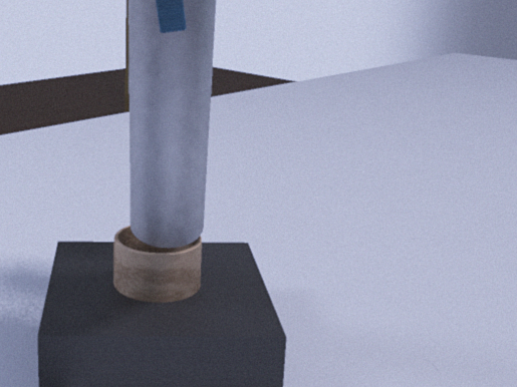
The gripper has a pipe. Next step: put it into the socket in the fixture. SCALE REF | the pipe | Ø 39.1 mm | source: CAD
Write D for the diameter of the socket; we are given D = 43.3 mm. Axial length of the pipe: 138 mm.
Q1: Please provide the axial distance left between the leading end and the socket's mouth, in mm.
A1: 8 mm
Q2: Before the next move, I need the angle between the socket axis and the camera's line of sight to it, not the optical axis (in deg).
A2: 68 deg
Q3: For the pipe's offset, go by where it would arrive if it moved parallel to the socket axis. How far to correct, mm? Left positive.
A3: 5 mm
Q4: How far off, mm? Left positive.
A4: -5 mm
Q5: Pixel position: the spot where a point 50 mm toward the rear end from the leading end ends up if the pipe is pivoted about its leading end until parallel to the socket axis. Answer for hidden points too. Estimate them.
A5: [169, 133]
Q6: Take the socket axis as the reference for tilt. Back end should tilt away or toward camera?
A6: away
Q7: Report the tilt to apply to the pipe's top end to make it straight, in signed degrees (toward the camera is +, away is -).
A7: -17°
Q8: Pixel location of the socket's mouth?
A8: [157, 237]
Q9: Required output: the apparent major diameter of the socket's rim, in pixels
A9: 80 px
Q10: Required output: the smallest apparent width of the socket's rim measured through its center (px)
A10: 30 px
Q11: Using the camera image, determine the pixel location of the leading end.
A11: [166, 224]
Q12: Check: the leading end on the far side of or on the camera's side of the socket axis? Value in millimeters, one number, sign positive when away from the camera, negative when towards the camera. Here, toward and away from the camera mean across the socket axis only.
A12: -1
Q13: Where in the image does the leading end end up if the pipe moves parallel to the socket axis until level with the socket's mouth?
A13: [166, 237]
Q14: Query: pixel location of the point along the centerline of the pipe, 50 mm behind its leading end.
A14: [168, 145]
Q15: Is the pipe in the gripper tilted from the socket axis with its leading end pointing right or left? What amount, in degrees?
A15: 0 deg
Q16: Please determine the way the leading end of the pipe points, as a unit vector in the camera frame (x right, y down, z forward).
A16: [0.01, 0.85, 0.53]
